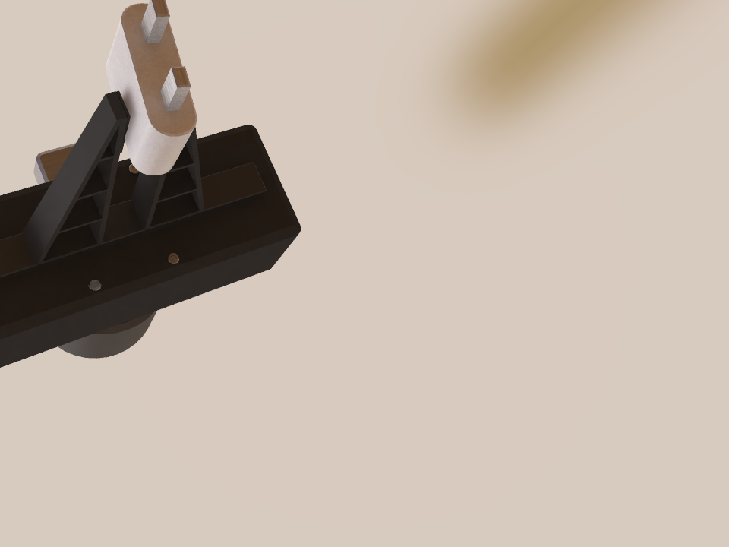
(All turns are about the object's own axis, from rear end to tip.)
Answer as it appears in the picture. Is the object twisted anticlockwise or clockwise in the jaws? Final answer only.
clockwise
